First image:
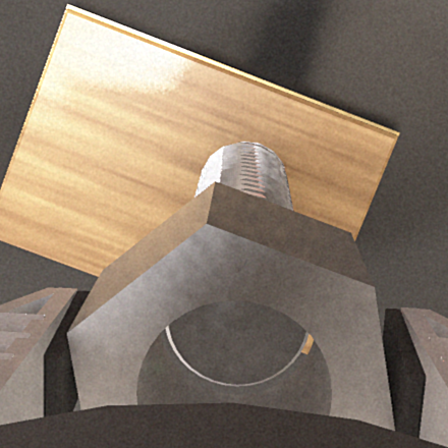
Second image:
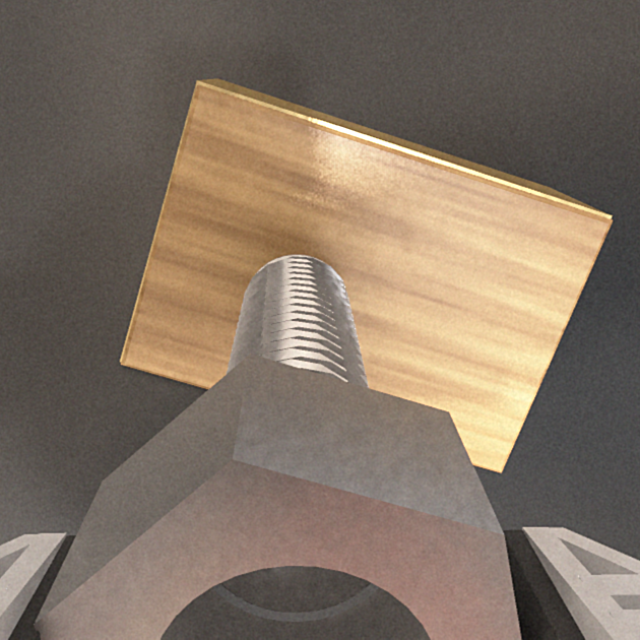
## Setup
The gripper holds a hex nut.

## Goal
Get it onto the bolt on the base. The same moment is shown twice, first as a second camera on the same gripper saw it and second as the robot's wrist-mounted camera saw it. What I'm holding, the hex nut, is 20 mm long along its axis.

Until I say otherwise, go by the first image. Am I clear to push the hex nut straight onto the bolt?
Yes. It's lined up and straight, so guide it straight on.
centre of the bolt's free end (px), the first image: [238, 317]
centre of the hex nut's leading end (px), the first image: [237, 319]
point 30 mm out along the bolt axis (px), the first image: [232, 441]
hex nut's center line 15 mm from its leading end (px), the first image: [235, 371]
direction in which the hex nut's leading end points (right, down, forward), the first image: [-0.01, -0.09, 1.00]
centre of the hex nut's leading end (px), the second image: [295, 531]
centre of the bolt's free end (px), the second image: [295, 532]
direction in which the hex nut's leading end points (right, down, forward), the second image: [-0.01, -0.25, 0.97]
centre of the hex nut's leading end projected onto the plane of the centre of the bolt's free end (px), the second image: [295, 530]
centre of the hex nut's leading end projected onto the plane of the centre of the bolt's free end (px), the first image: [237, 319]
